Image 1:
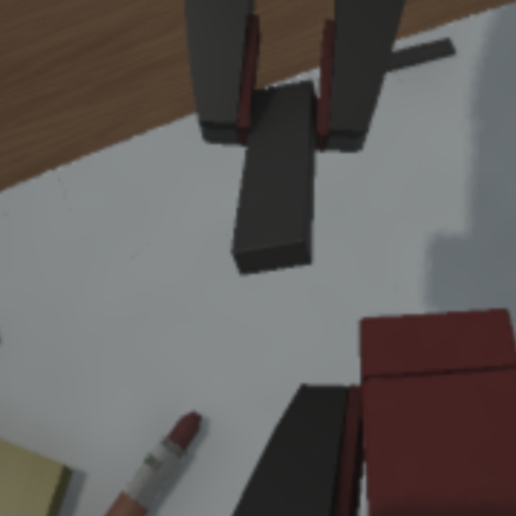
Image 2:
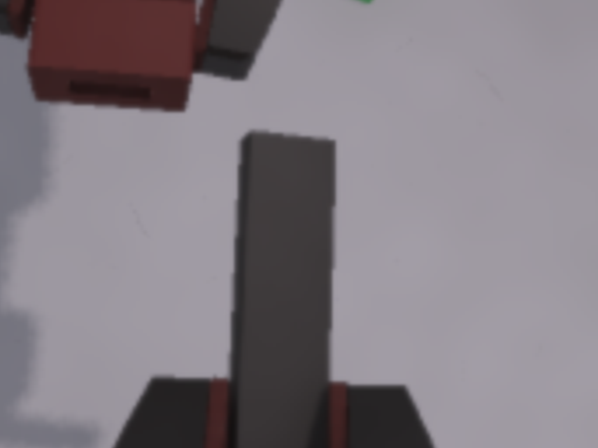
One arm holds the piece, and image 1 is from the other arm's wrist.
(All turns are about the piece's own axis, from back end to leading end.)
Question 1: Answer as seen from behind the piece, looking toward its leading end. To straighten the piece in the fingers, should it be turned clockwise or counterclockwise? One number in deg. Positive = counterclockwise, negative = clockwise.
16
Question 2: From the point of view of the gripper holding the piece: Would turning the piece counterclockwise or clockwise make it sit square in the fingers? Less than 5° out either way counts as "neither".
Counterclockwise
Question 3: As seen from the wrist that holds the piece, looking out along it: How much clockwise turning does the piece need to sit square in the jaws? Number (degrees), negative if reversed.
-16
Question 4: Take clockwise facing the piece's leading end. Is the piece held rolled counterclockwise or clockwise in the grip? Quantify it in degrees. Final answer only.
Counterclockwise, 16°
